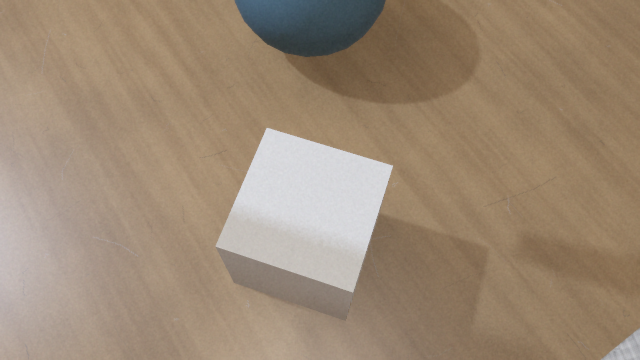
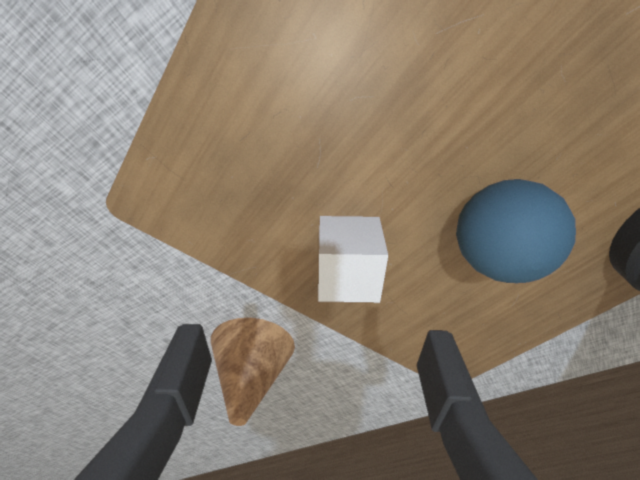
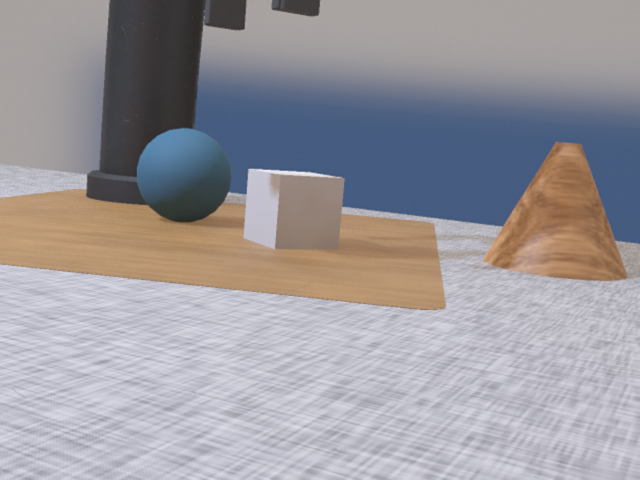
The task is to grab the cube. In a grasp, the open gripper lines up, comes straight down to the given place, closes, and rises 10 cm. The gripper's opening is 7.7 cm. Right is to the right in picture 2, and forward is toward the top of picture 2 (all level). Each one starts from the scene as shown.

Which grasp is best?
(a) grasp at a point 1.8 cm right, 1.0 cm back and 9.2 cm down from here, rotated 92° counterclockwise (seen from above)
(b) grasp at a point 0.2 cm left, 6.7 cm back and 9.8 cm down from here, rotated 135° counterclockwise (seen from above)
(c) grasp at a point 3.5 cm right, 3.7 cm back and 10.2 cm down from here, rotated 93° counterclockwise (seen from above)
(c)

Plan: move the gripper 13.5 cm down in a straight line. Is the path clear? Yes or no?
No

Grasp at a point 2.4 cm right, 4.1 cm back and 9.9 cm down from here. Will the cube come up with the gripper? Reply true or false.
true
